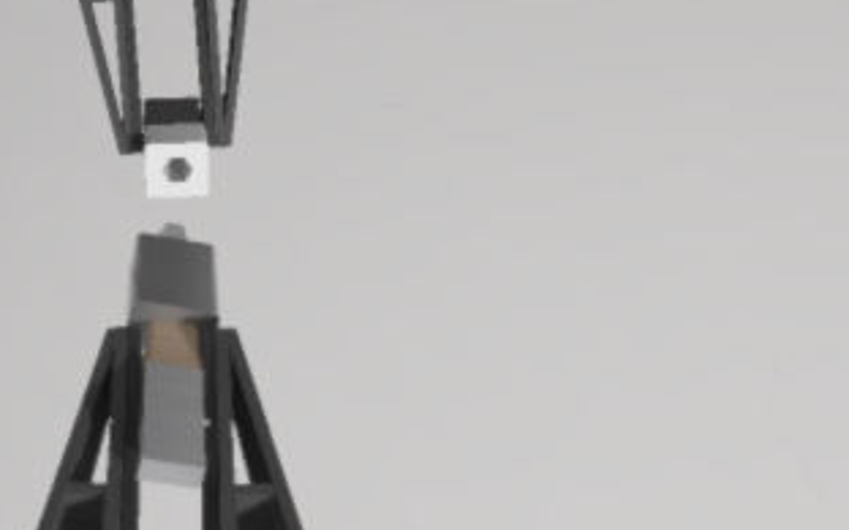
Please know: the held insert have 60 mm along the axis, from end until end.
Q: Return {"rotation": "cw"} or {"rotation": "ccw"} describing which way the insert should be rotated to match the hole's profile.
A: {"rotation": "ccw"}

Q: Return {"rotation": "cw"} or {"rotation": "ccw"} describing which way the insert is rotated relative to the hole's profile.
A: {"rotation": "cw"}

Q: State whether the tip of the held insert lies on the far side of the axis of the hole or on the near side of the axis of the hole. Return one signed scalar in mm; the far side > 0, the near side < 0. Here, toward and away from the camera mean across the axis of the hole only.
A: -1.8

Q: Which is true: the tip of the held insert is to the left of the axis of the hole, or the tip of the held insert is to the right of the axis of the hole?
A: Left

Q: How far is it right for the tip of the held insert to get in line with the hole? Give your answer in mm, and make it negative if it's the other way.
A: 1.7

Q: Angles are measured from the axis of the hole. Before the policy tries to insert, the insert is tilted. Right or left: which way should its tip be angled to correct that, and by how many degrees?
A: Left, 2 degrees

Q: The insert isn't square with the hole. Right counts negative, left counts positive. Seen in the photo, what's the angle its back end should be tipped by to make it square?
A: -2°

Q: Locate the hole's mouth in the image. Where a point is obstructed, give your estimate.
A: x=177, y=170

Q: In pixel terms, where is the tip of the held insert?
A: x=172, y=234

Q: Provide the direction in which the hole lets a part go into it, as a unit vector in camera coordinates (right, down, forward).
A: [-0.03, -0.33, 0.94]

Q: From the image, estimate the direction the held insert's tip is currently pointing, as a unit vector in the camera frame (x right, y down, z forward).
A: [0.01, -0.33, 0.94]

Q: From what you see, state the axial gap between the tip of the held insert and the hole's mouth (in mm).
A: 28.7

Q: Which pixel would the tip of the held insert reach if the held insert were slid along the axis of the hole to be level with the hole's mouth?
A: x=165, y=161
